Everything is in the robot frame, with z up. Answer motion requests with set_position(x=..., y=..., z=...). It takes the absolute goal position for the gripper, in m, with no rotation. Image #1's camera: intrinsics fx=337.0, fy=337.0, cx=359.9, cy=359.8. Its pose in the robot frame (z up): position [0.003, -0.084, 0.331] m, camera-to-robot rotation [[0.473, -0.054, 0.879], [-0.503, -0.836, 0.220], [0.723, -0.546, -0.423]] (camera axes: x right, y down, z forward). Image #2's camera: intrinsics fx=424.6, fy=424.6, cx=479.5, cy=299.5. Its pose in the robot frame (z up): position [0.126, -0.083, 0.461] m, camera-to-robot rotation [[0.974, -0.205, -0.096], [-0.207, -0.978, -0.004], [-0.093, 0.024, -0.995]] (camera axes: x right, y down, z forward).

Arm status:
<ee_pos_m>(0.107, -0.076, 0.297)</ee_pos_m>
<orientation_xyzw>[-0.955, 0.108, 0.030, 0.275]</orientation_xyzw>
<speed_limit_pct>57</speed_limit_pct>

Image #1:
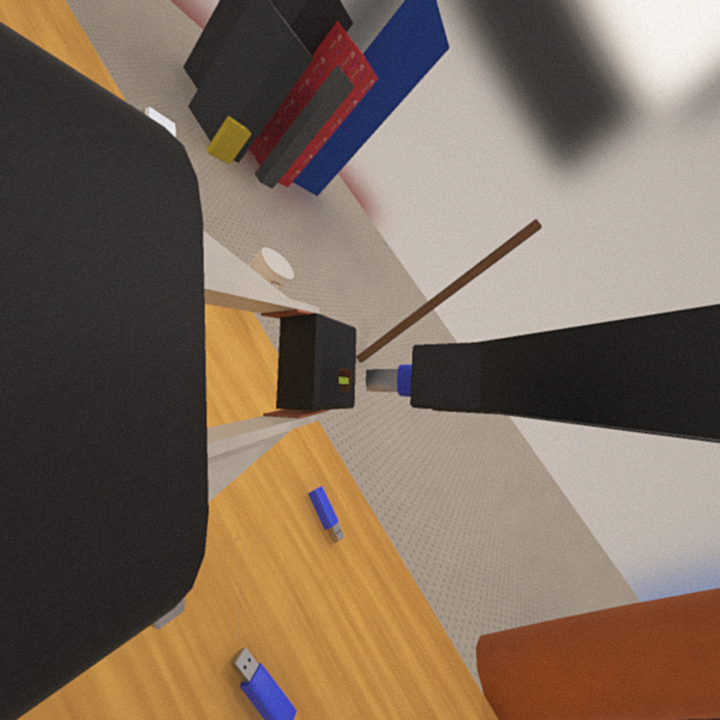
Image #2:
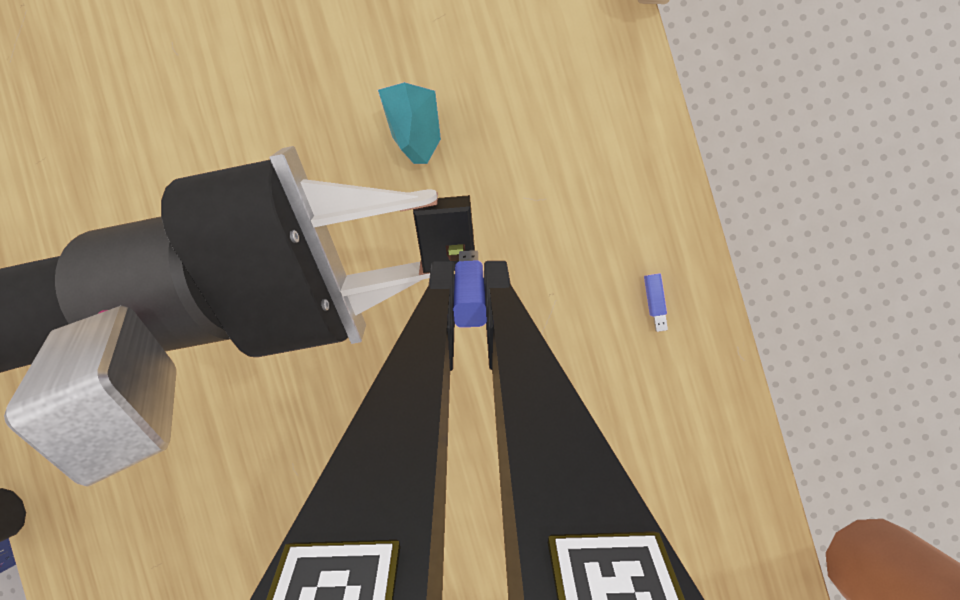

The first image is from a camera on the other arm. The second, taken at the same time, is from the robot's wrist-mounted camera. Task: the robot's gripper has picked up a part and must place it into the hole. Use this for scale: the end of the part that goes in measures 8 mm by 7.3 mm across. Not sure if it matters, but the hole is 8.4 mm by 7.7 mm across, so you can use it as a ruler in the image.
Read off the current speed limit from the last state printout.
57%
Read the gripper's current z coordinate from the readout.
0.297
